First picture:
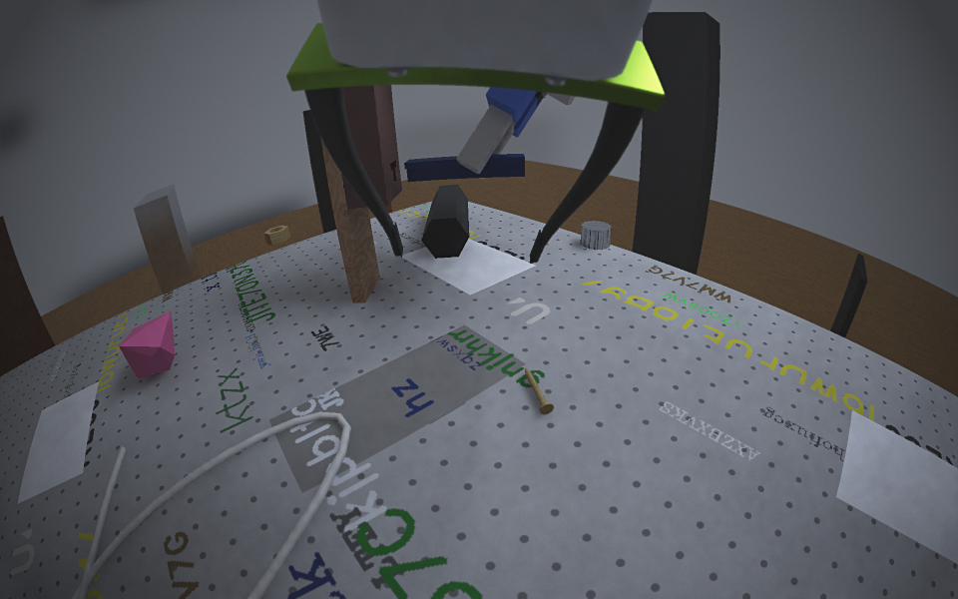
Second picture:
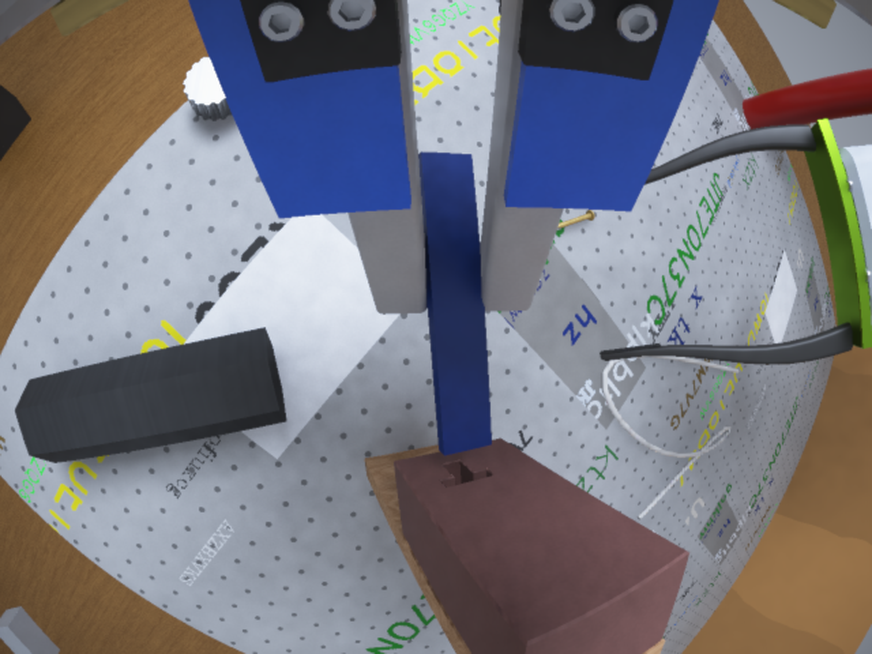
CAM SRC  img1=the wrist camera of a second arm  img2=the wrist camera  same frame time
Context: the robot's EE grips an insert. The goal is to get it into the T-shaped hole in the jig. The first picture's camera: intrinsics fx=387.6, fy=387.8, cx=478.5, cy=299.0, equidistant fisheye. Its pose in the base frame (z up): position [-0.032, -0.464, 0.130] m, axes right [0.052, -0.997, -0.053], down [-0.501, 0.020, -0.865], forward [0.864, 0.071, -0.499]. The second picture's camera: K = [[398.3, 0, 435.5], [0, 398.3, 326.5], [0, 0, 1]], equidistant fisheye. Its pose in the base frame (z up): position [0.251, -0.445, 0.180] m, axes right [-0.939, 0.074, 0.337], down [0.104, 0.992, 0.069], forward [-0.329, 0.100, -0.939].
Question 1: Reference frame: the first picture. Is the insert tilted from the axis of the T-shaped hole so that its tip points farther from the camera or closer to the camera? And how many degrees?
0.1 deg closer
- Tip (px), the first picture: (407, 171)
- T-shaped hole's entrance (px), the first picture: (394, 172)
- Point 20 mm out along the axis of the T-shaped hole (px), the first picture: (424, 169)
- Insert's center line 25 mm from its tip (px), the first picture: (445, 168)
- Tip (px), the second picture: (458, 441)
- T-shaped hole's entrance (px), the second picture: (460, 471)
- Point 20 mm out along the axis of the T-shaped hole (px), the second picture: (456, 404)
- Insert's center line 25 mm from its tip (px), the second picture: (452, 352)
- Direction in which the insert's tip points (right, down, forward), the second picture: [0.08, 0.99, 0.10]
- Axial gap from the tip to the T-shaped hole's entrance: 9.1 mm
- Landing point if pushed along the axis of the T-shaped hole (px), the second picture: (460, 471)
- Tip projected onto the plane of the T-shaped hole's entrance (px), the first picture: (394, 172)
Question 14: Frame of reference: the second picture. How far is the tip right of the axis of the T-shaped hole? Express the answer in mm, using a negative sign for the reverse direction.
0.0
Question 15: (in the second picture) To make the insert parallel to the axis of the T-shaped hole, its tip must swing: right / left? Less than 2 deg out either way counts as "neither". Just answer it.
neither
